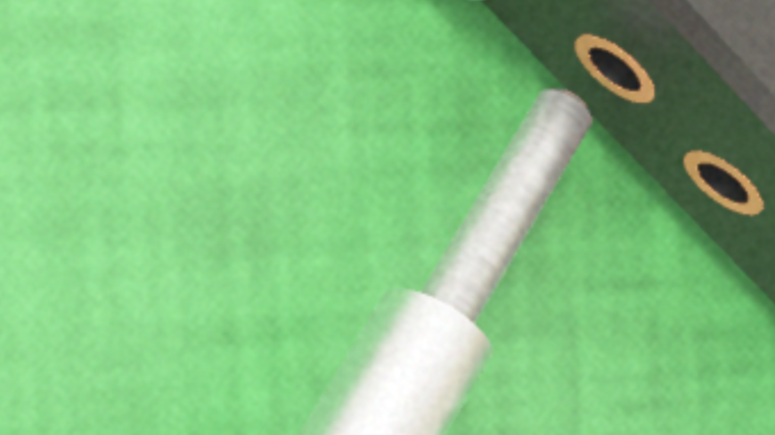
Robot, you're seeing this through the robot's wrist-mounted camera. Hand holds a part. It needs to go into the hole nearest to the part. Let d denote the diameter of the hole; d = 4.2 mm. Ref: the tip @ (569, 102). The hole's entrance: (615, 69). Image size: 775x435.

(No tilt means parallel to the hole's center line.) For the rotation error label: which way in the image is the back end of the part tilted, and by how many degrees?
Right, 7°

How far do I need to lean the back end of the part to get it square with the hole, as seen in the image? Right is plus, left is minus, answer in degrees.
-7°

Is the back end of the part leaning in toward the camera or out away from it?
toward

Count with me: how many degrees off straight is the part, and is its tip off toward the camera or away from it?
4 degrees, away from the camera.

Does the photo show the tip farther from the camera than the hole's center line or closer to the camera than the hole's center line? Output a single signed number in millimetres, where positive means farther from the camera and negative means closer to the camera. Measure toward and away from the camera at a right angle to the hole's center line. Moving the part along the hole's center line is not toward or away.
+0.8
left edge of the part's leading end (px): (551, 90)
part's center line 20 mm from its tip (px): (422, 350)
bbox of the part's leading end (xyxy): [550, 88, 588, 115]
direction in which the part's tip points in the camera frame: [0.46, -0.82, 0.35]
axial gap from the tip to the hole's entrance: 3.5 mm
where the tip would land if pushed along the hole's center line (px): (599, 63)
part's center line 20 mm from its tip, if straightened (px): (387, 334)
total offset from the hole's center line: 1.3 mm
